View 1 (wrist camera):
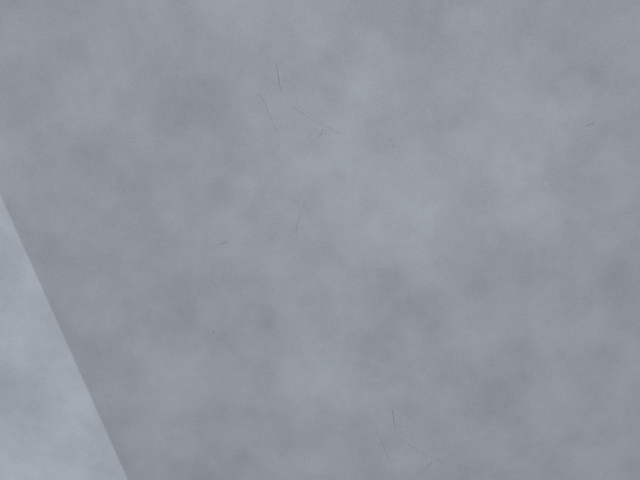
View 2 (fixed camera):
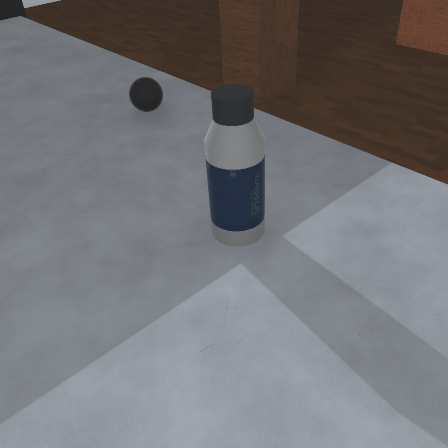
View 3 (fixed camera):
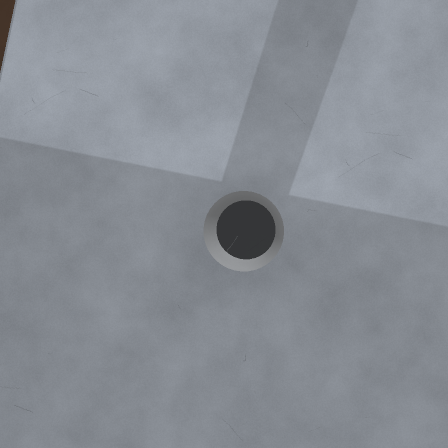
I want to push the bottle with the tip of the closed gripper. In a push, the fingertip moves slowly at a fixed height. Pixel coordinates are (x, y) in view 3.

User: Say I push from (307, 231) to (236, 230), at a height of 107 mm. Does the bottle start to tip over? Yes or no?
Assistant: Yes
